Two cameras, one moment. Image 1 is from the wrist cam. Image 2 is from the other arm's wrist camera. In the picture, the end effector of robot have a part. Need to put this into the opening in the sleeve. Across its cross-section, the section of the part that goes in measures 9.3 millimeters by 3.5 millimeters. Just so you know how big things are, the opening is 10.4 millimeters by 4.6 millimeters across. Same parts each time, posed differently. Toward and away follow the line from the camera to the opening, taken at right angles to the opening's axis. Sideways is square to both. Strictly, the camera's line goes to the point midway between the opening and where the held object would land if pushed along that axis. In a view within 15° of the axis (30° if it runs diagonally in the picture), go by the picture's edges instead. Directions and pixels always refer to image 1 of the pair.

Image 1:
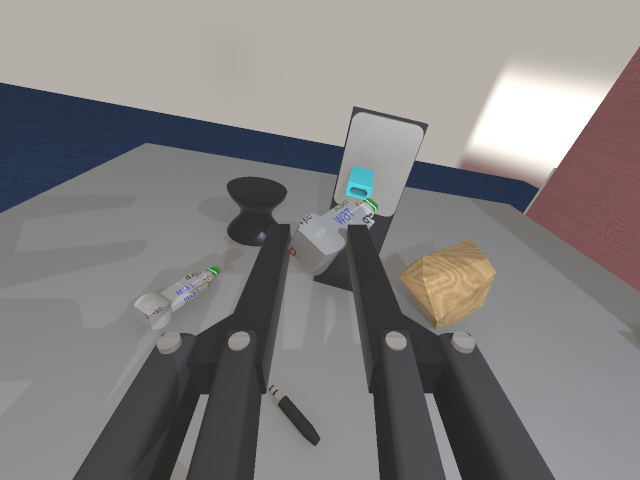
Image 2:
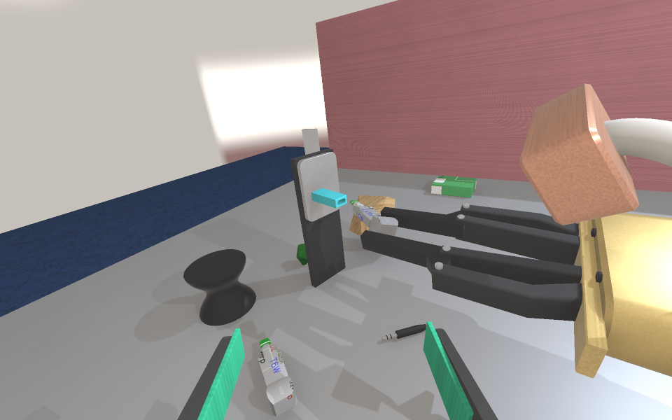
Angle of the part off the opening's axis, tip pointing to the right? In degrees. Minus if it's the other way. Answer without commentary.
23
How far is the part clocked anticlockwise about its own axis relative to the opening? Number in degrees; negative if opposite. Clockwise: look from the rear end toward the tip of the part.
-18
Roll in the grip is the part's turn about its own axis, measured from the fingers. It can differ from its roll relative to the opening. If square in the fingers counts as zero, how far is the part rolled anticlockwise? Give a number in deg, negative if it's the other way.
-29

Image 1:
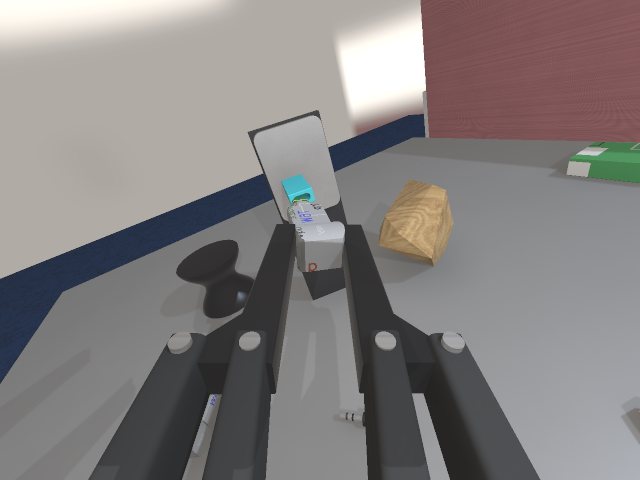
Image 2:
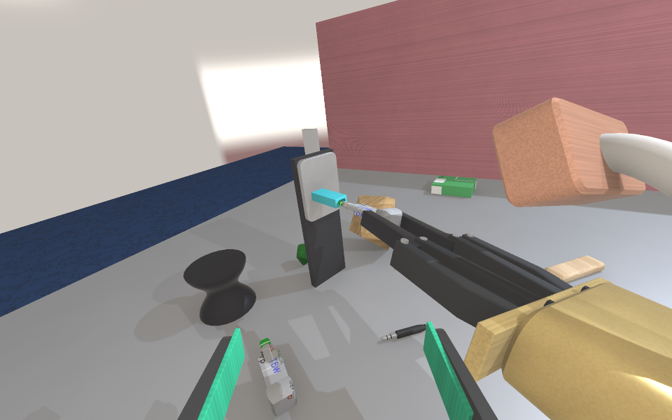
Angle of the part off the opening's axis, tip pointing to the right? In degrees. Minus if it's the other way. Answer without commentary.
2
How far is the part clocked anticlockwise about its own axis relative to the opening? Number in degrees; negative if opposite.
-16
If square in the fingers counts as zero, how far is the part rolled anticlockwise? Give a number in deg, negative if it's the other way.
0

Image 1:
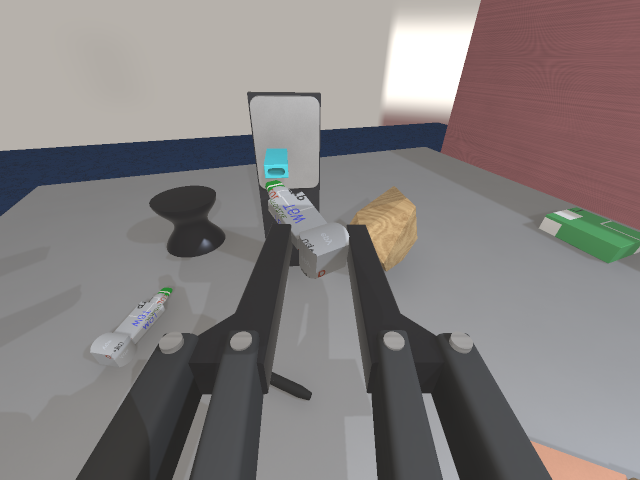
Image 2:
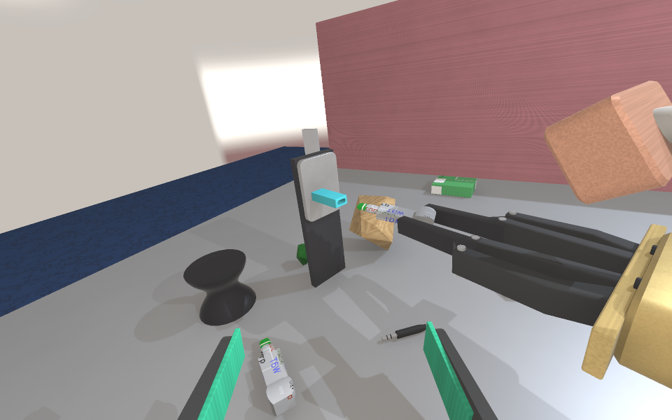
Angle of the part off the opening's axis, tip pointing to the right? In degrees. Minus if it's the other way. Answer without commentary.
-24
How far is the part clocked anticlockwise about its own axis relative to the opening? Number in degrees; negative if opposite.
0
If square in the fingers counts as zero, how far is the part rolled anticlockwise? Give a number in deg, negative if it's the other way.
-3

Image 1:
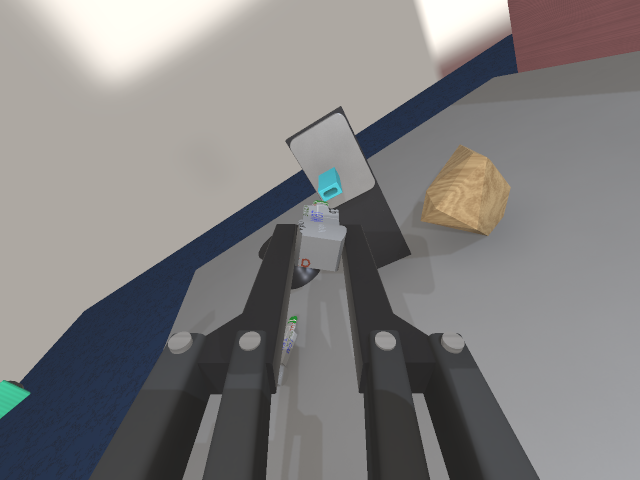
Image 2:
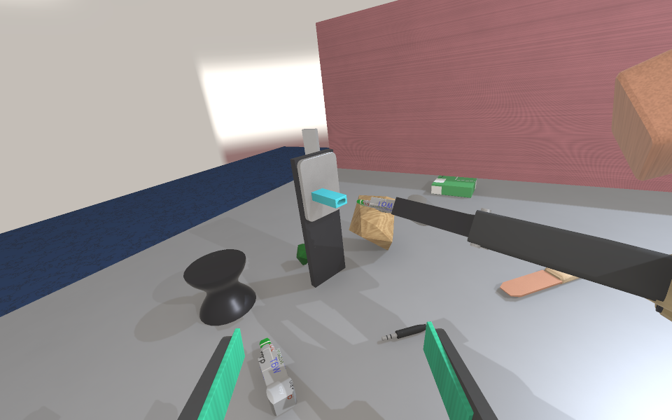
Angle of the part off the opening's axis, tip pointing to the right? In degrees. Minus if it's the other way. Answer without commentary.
0
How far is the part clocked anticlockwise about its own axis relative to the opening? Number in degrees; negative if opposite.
-39
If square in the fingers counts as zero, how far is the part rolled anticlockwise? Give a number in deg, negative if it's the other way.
-8

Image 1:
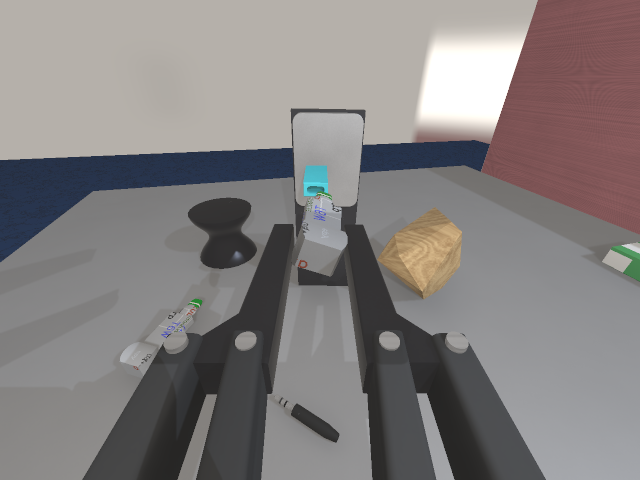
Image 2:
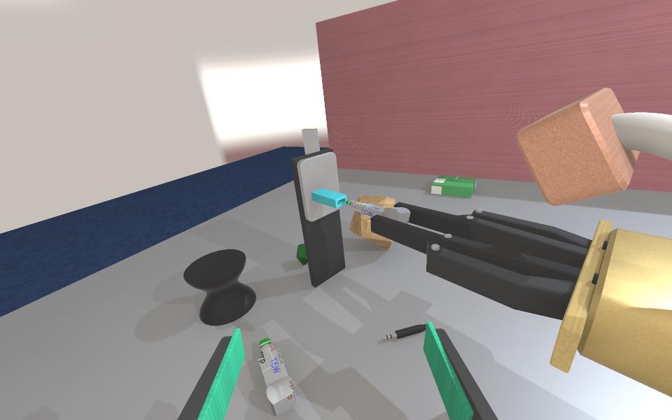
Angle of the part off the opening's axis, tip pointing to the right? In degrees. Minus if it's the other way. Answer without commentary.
3
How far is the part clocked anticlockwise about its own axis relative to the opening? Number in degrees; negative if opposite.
-18
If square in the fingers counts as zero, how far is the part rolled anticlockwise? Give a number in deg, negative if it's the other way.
-18

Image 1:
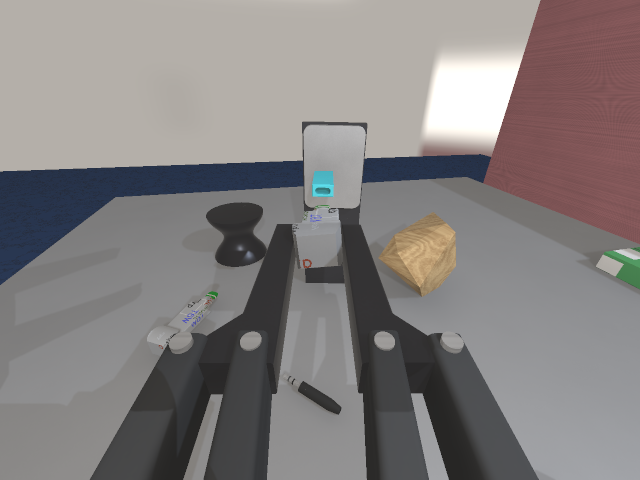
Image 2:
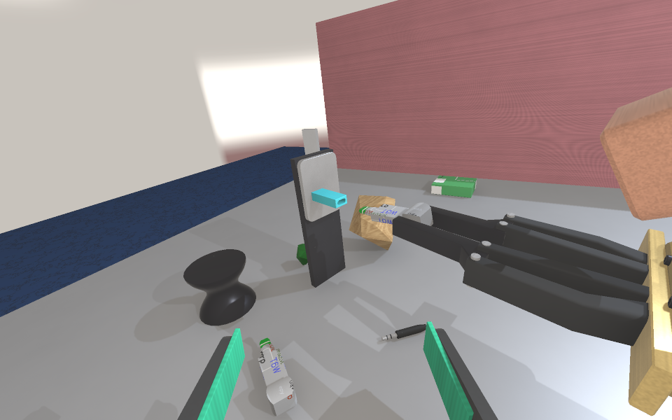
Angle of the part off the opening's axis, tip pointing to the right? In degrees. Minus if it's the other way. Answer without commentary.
1
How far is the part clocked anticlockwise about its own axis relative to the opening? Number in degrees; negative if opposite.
7
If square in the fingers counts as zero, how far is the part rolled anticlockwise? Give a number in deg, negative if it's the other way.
6
